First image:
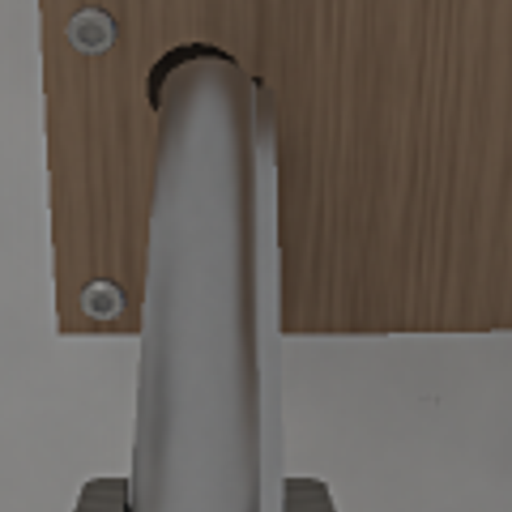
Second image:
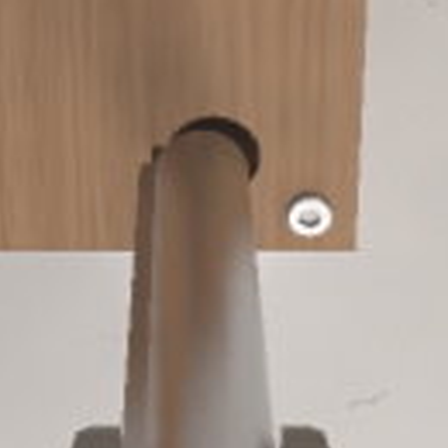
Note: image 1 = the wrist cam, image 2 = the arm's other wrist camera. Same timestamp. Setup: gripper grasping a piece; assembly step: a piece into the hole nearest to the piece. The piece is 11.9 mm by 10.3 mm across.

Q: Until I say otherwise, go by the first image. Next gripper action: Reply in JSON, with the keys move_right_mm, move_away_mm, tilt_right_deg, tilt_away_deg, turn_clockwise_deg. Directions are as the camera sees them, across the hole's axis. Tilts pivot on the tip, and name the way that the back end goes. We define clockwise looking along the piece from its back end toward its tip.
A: {"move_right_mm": -1.3, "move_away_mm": 0.4, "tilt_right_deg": 1, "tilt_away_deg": -8, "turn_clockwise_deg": 0}
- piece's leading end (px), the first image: [208, 95]
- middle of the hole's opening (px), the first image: [196, 88]
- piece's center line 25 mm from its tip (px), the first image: [203, 252]
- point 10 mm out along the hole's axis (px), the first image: [195, 133]
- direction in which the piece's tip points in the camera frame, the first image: [0.02, -0.53, 0.85]
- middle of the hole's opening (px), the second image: [213, 157]
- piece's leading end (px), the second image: [201, 171]
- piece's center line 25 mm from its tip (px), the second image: [204, 281]
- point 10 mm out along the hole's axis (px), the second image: [213, 208]
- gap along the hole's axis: 2 mm
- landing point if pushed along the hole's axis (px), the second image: [201, 160]
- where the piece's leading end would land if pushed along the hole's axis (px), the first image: [209, 85]
